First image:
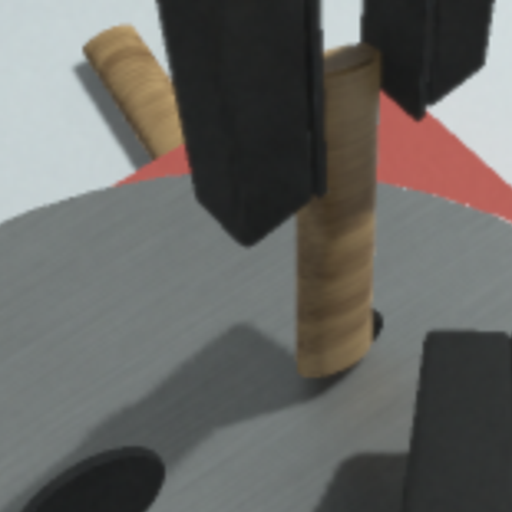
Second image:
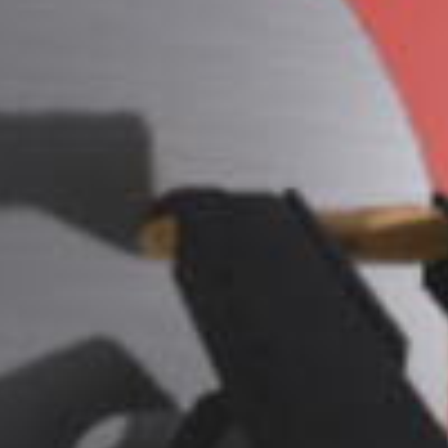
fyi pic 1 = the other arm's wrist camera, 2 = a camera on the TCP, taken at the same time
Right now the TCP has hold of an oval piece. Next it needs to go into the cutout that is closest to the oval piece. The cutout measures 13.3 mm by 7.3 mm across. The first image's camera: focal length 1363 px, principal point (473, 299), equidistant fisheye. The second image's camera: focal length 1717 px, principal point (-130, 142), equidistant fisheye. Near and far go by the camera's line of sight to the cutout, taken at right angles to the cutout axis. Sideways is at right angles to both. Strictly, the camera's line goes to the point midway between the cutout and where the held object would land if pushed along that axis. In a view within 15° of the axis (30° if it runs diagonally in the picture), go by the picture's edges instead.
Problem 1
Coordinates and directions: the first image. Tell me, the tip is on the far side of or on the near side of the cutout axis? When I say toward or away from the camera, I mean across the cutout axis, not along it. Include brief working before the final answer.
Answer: The first image: tip at (334, 358), cutout at (339, 339)
The second image: tip at (181, 241), cutout at (204, 216)
Let g be the gap along the axis, d the offset away from the first image's camera, and s the offset to the right in the first image
s ≈ -1.1 mm
In the first image it looks -2.3 mm out along the axis: 0.56 g + 0.83 d = -2.3
In the second image it looks 3.7 mm across the axis (down is positive): -0.99 d + 0.12 s = 3.7
Solving: g = 1.6 mm, d = -3.9 mm
=> near side
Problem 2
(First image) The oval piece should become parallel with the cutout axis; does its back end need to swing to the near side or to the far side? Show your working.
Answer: Tip at (334, 358)
30 mm back along its center line: (337, 159)
If it were straight, that would be at (308, 212)
The difference has a component of 55.8 px to the far side
At about 6.7 px/mm, that's 55.8 / 6.7 = 8.3 mm
Its back end leans asin(8.3 / 30) = 16° that way, so its tip points to the near side
=> near side
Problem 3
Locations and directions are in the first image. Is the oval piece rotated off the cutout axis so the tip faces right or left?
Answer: left
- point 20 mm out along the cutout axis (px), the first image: (323, 247)
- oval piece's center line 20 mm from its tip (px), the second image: (276, 239)
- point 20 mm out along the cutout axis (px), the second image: (252, 242)
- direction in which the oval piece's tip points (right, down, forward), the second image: [-0.33, 0.06, 0.94]
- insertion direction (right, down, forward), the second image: [-0.06, -0.09, 0.99]
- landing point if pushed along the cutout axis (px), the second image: (178, 239)
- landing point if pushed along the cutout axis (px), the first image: (335, 365)
